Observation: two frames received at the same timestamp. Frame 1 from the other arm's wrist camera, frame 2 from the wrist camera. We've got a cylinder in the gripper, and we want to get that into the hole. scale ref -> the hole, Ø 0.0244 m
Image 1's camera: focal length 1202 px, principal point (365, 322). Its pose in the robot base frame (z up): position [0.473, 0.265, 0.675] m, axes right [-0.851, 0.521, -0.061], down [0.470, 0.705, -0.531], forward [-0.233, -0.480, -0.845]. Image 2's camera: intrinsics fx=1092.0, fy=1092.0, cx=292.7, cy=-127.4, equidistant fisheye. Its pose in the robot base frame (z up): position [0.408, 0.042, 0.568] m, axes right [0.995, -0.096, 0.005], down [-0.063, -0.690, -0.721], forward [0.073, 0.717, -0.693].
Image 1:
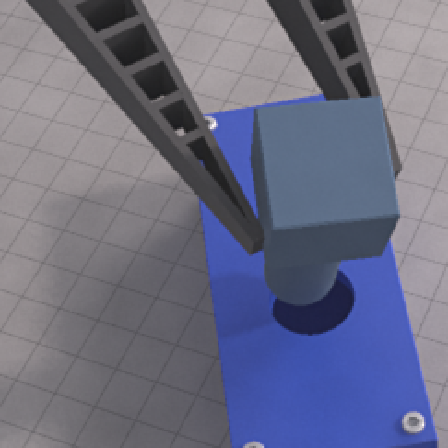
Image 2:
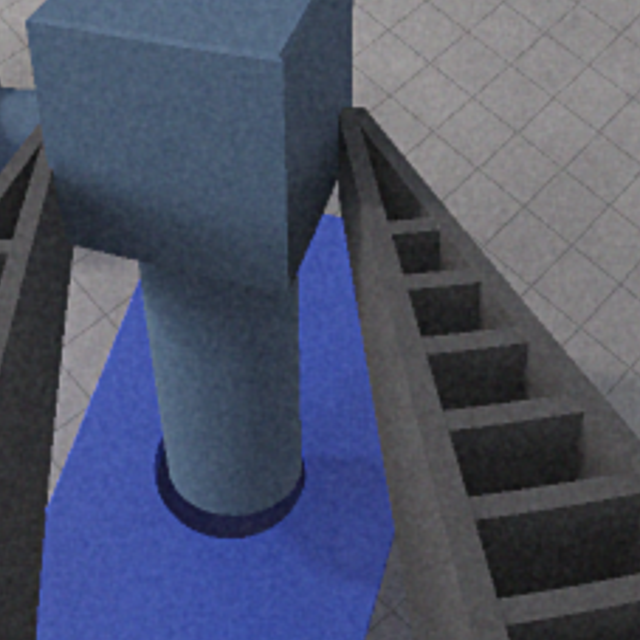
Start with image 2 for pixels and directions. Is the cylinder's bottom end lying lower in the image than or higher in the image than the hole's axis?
lower
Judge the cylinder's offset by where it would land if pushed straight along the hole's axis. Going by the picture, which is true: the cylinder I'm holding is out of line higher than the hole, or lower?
lower
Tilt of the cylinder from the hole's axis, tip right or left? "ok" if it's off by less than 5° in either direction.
ok
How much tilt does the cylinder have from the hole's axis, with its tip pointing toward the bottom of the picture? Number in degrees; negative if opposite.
+21
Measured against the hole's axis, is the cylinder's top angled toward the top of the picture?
yes
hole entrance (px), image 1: (311, 298)
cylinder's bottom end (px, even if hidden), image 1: (299, 271)
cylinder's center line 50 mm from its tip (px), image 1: (313, 214)
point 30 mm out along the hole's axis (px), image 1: (300, 235)
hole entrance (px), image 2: (229, 467)
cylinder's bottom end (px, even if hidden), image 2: (235, 469)
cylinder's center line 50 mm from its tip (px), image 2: (215, 227)
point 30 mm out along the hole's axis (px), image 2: (220, 412)
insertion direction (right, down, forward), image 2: [-0.01, 0.72, 0.69]
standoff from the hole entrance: 10.3 mm
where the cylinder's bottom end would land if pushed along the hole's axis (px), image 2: (238, 485)
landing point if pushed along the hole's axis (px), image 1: (303, 292)
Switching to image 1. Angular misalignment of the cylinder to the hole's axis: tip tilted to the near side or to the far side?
far side
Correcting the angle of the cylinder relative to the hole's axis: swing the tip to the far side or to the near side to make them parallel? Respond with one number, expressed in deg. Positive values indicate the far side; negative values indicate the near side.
-20
